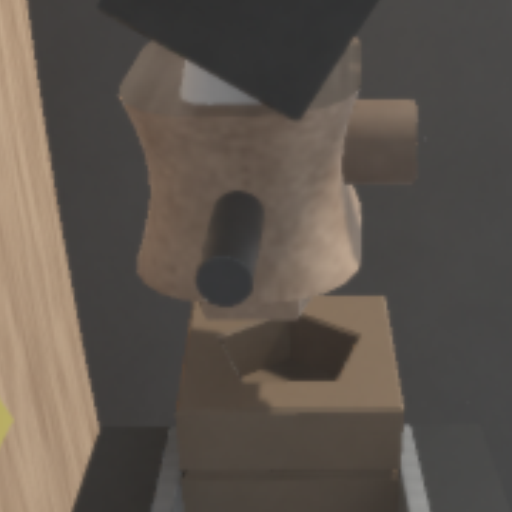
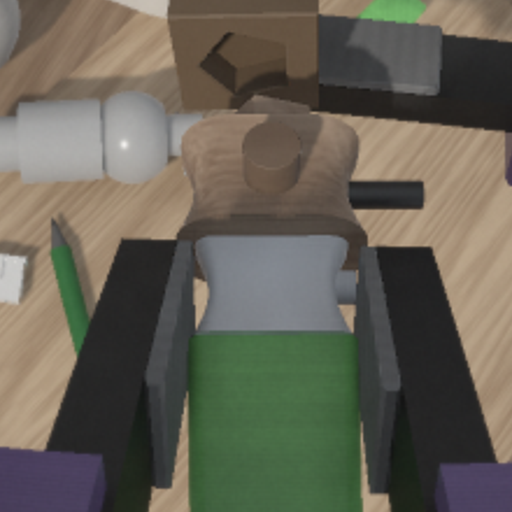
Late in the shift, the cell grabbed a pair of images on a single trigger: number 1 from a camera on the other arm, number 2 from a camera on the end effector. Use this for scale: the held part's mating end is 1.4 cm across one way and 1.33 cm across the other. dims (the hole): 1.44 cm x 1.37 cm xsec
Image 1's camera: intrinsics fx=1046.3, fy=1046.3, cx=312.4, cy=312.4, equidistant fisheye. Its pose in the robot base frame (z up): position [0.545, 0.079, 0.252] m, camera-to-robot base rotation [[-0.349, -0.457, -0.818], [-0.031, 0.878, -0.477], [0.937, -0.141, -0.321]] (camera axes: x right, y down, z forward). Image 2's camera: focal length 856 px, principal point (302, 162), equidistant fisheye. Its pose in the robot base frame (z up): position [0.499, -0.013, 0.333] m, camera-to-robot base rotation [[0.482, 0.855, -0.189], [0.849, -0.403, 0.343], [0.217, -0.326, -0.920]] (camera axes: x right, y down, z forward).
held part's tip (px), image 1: (256, 288)
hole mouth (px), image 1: (289, 346)
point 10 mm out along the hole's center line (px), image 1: (289, 259)
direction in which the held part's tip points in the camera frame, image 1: [0.02, 0.85, 0.52]
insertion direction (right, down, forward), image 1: [-0.01, 0.87, 0.50]
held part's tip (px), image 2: (269, 122)
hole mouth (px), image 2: (246, 66)
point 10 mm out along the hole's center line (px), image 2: (244, 115)
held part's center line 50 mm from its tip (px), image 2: (274, 449)
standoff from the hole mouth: 8.8 mm
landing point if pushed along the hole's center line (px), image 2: (271, 79)
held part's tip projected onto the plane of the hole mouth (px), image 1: (258, 366)
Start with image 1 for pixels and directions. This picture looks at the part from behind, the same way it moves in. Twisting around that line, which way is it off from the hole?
Clockwise.
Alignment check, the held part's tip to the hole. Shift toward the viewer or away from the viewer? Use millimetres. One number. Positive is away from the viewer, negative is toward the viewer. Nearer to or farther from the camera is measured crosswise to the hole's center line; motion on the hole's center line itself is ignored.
+3.6
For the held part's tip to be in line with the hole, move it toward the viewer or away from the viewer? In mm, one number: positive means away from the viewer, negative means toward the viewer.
+3.6
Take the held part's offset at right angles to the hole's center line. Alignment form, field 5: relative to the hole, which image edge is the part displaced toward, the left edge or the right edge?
Left edge
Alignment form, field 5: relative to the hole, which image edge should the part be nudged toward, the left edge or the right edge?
Right edge
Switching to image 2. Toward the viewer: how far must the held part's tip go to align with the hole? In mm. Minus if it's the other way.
+2.8
